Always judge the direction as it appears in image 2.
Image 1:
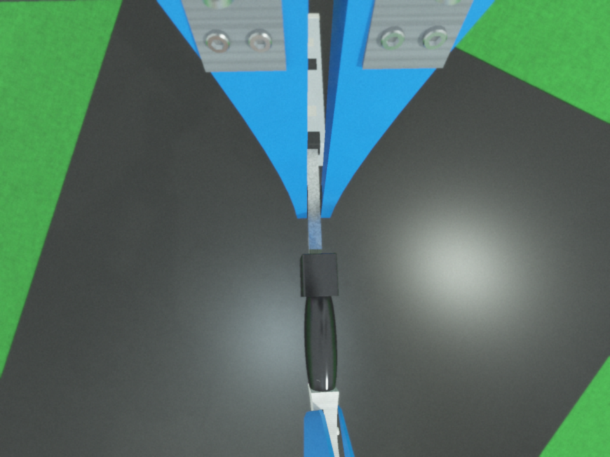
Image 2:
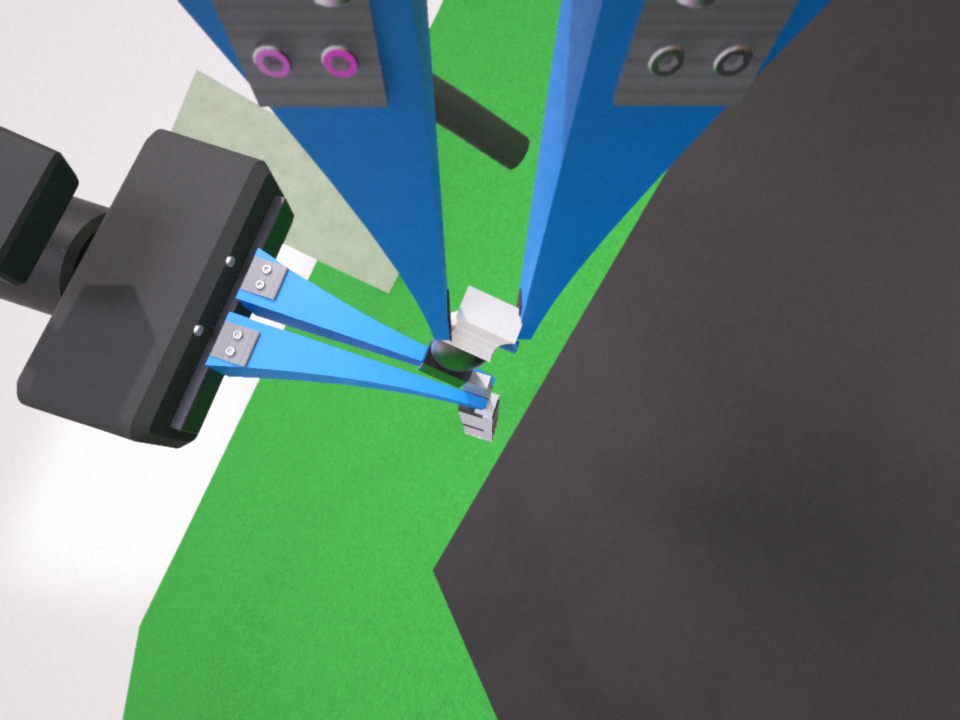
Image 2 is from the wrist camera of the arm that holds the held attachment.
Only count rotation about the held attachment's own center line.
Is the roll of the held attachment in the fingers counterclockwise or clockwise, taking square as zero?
clockwise

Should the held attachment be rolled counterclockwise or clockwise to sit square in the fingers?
counterclockwise

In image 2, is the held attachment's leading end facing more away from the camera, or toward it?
away
